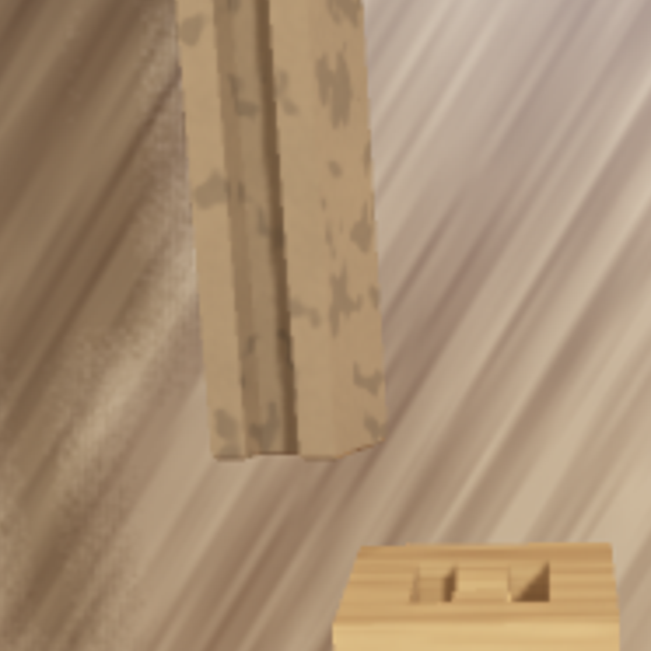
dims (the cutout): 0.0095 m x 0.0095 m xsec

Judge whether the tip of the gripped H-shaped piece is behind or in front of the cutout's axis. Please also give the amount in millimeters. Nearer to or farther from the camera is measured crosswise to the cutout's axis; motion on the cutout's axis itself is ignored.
behind, 3 mm
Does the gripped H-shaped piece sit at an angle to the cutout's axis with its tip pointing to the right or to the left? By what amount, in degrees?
right, 1°
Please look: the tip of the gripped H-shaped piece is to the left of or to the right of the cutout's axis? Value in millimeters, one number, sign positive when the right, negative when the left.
-12
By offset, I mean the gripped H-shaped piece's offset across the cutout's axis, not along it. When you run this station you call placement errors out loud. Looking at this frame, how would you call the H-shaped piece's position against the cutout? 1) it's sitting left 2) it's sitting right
1
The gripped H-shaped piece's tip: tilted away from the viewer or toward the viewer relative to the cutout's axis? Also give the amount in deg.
toward, 6°
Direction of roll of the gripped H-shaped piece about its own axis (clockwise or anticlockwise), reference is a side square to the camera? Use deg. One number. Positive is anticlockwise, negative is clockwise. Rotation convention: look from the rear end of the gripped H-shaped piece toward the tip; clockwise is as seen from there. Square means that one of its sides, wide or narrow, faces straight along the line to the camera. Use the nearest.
-25
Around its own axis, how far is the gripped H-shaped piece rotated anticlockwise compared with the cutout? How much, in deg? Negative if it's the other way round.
-17
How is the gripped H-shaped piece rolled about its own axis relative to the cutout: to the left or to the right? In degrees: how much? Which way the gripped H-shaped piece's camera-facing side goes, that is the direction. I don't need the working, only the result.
left, 17°
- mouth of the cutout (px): (481, 581)
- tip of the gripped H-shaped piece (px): (301, 450)
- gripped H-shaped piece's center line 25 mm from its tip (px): (276, 76)
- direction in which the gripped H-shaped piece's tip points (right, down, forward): [0.04, 0.98, 0.21]
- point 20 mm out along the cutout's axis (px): (473, 293)
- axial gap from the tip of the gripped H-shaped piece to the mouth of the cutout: 9 mm
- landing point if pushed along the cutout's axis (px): (308, 576)
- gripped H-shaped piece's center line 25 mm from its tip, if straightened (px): (280, 75)
